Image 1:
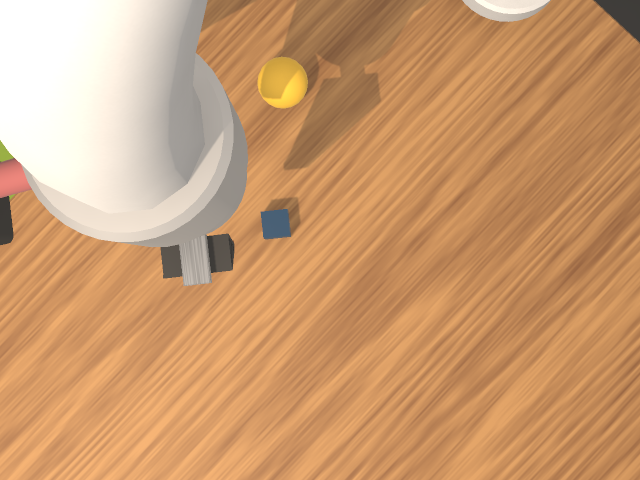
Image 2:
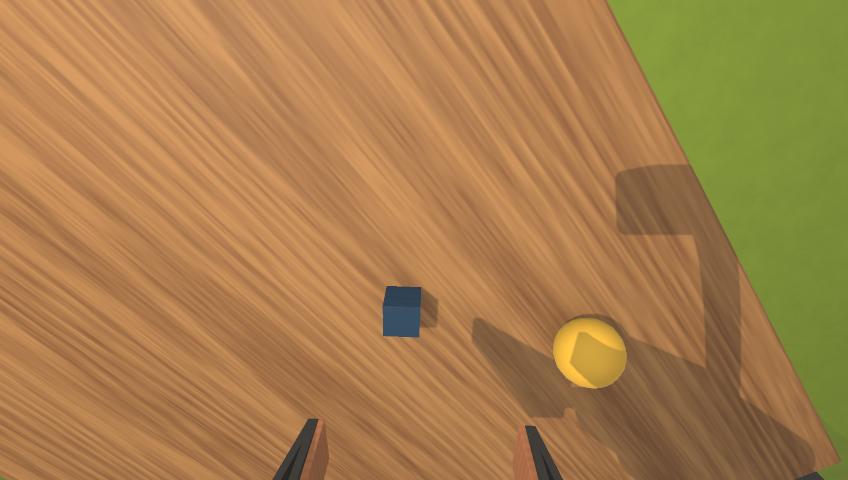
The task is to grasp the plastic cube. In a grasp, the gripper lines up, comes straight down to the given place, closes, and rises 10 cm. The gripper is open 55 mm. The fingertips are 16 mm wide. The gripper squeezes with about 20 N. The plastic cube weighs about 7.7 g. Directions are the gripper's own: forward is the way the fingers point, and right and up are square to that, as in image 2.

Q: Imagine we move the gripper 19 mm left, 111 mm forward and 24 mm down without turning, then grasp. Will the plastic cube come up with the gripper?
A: Yes.
